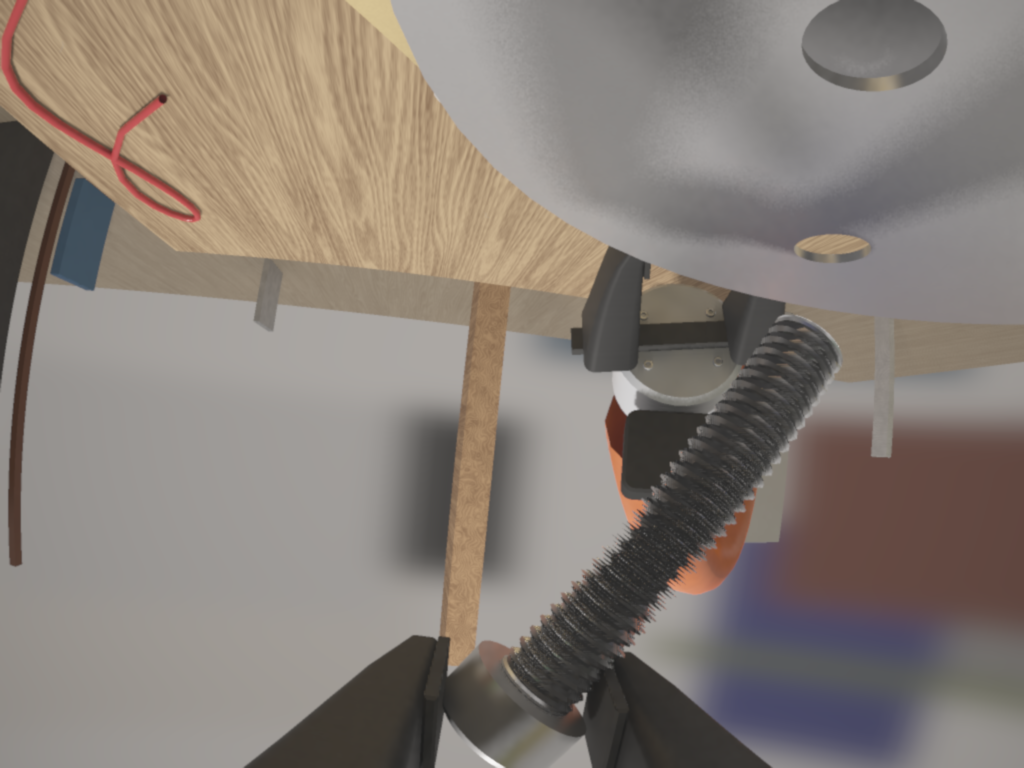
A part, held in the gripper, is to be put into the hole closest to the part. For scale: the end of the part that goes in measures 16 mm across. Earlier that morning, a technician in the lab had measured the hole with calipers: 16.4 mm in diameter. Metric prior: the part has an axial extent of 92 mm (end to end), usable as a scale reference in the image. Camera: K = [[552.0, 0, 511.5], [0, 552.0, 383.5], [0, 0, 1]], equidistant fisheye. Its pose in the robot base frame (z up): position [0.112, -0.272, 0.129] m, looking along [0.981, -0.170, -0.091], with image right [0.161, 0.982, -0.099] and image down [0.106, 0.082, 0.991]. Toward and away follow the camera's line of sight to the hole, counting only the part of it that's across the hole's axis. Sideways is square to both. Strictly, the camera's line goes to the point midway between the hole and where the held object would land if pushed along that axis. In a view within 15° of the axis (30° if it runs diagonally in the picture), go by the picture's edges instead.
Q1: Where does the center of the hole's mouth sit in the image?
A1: [832, 249]
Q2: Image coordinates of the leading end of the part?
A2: [809, 341]
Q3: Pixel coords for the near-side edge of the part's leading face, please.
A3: [814, 323]
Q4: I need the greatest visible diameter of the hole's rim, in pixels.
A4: 77 px
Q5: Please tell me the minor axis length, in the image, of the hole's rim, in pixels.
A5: 29 px
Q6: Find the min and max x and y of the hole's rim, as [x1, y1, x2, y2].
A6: [794, 234, 871, 263]
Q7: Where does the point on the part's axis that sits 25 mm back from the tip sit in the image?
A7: [738, 446]
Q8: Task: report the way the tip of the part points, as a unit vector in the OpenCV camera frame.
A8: [0.65, -0.75, 0.09]
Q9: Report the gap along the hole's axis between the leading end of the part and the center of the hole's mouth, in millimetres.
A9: 19.7 mm
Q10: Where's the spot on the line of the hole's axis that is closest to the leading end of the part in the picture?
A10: [835, 346]
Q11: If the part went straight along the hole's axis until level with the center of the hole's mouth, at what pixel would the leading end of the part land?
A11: [807, 243]
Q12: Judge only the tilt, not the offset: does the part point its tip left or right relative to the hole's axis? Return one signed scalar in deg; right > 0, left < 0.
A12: 28
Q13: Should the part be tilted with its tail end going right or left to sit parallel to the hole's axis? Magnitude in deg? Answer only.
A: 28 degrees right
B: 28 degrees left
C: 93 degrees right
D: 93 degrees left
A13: A
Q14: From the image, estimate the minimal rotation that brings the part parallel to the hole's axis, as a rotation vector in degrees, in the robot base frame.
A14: [-34, 7, 0]
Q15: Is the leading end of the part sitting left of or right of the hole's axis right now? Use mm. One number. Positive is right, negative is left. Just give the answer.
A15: -5.2
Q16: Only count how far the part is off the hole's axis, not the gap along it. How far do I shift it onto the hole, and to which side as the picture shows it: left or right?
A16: 5.2 mm to the right
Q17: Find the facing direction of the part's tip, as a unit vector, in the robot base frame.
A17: [0.11, 0.56, -0.82]
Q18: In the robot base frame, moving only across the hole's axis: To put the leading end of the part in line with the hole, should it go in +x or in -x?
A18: +x
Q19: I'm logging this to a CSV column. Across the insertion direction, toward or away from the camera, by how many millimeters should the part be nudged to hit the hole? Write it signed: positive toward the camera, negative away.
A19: -3.5
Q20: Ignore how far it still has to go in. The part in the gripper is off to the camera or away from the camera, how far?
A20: To the camera, 3.5 mm.
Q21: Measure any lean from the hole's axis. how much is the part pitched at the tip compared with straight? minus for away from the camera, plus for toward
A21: -21°
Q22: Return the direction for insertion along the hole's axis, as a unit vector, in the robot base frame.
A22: [0.00, 0.00, -1.00]
